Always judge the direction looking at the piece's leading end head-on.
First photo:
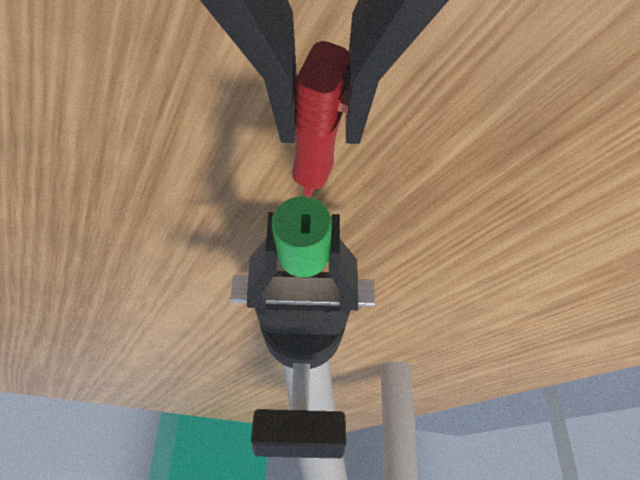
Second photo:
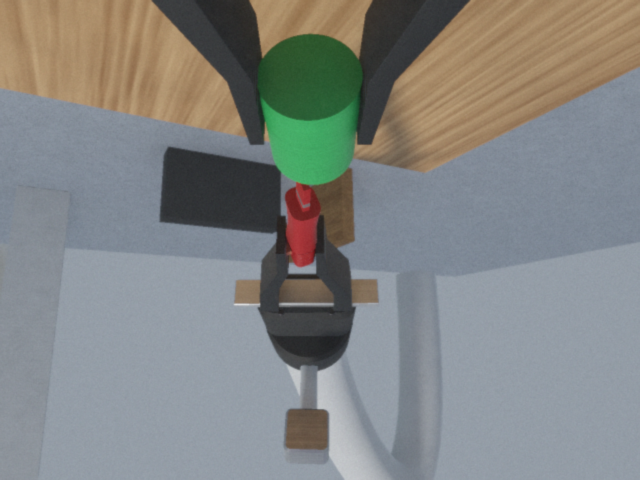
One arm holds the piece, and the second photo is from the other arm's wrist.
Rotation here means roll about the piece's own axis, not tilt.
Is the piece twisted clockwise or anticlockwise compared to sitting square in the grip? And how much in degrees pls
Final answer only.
anticlockwise, 21°
